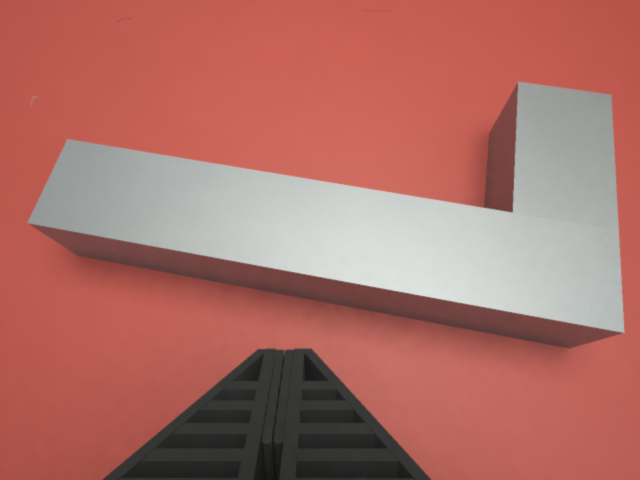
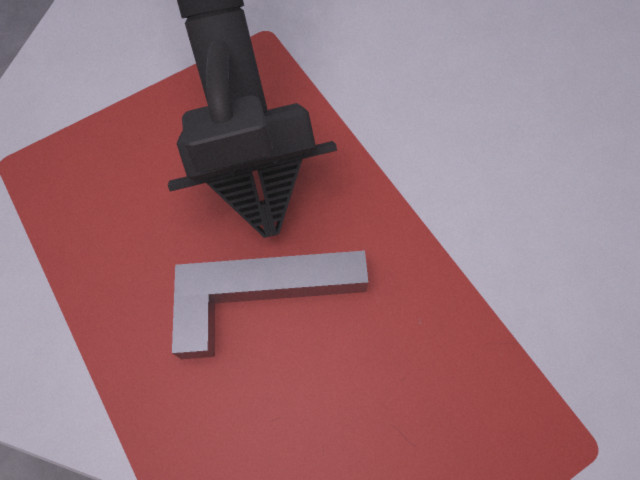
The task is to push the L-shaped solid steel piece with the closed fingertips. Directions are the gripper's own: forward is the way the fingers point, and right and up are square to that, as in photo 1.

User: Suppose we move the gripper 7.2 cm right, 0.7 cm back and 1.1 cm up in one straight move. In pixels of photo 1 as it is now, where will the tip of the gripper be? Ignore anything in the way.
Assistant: (613, 351)

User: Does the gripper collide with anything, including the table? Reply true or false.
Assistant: false

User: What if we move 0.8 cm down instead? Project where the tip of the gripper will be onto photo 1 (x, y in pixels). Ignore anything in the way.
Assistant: (285, 395)

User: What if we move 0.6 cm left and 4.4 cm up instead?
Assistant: (250, 198)

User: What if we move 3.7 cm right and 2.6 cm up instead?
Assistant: (448, 274)

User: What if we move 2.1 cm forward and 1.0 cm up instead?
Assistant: (290, 294)
